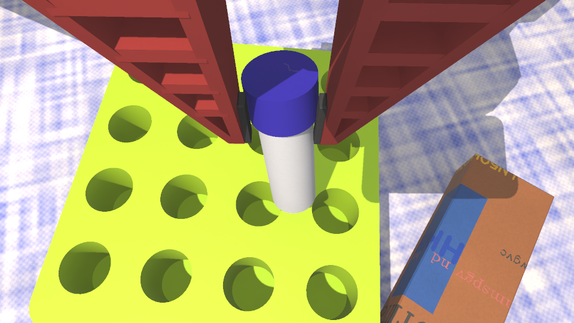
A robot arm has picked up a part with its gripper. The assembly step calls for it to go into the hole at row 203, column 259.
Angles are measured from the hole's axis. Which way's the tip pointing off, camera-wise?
Toward the camera.
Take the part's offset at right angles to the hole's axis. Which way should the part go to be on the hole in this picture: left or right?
left
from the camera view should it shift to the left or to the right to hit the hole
to the left
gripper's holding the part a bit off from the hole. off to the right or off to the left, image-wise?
to the right
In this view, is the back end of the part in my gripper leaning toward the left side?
Yes
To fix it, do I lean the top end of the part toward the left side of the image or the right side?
Right side
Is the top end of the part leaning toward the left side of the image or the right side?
Left side
